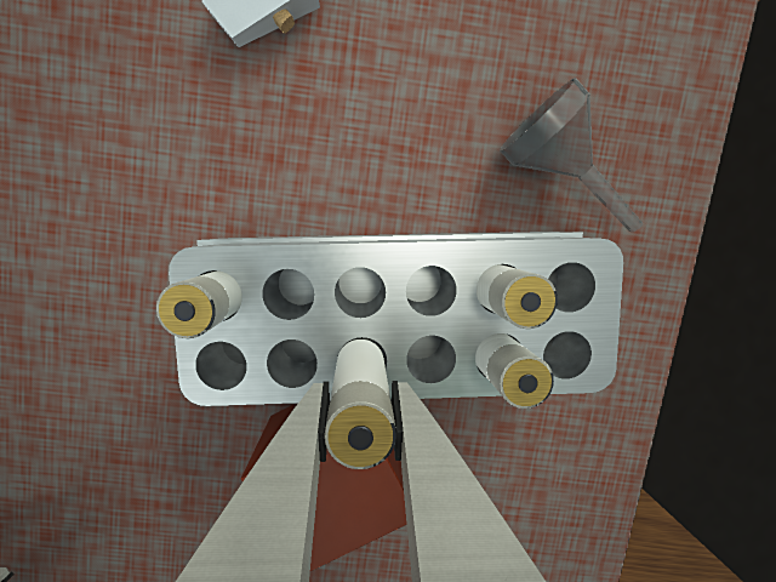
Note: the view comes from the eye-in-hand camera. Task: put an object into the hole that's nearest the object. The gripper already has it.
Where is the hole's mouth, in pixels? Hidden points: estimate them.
(362, 361)
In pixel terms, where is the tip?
(360, 361)
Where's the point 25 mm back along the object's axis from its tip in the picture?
(360, 383)
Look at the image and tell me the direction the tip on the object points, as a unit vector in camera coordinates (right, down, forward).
[-0.04, -0.16, 0.99]
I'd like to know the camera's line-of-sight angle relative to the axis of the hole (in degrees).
16.7°
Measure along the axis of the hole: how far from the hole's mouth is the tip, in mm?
0.2 mm
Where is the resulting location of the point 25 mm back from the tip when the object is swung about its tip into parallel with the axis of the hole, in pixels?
(360, 382)
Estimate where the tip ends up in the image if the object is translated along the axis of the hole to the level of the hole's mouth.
(360, 361)
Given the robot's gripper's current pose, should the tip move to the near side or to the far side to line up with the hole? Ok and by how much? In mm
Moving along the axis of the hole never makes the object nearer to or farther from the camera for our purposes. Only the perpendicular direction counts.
Far side, 0.1 mm
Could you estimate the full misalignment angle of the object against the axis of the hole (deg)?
0.1°
